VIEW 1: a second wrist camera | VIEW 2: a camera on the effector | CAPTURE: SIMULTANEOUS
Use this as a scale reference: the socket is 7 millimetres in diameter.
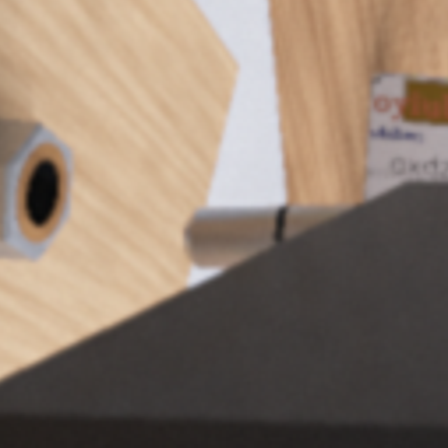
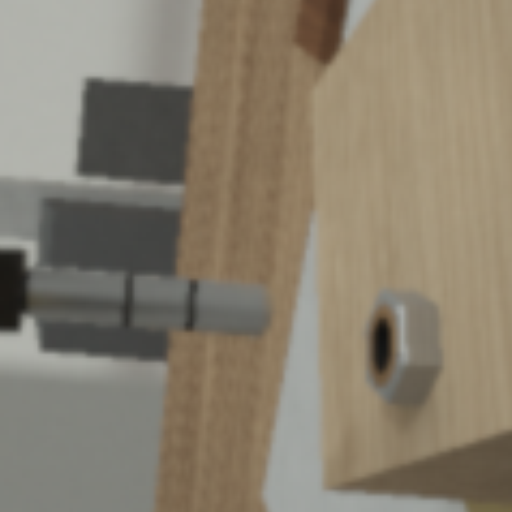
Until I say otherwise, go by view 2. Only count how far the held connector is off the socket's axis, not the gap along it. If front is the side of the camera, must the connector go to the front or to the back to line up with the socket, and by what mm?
To the back, 2.2 mm.
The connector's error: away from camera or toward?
Toward the camera.
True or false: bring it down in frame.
True
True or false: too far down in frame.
False
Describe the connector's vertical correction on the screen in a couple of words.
Move it down
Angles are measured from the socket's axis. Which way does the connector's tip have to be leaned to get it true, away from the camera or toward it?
Away
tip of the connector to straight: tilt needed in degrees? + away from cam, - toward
+8°
